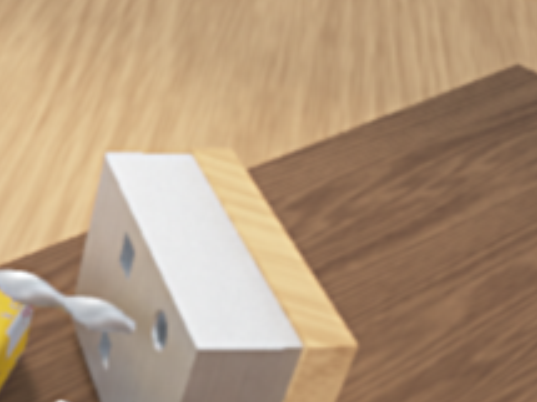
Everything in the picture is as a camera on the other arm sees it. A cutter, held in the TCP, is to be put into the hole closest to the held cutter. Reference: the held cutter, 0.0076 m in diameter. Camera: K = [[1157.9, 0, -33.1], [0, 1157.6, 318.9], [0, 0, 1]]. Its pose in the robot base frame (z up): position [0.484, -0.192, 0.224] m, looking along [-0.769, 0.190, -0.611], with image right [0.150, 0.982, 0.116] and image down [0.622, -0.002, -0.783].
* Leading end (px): (131, 327)
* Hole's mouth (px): (159, 330)
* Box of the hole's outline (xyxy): [153, 312, 166, 348]
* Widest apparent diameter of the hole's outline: 36 px
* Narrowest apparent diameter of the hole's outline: 13 px
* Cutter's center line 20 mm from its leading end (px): (55, 300)
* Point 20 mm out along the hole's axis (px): (82, 330)
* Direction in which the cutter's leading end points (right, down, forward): [0.94, 0.34, 0.10]
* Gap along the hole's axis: 7.6 mm
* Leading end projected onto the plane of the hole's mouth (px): (160, 327)
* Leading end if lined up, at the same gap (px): (130, 330)

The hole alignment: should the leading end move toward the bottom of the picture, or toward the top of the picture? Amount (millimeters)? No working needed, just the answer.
0.6 mm down

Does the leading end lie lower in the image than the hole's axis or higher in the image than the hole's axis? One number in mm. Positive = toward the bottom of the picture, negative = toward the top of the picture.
-0.6

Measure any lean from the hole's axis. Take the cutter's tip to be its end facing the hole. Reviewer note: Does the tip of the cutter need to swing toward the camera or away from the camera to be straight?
The tip needs to swing 5° away from the camera.

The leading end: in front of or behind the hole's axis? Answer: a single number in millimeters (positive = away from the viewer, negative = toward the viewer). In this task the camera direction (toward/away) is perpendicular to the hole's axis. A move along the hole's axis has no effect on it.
-0.5

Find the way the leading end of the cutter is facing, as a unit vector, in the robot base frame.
[0.28, 0.94, -0.22]

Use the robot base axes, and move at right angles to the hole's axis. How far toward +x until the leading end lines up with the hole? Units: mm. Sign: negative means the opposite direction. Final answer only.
0.0

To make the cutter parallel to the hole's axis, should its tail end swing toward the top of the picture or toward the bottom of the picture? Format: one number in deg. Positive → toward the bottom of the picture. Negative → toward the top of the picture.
20

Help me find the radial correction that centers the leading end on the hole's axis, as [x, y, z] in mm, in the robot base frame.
[0.0, 0.0, -0.8]
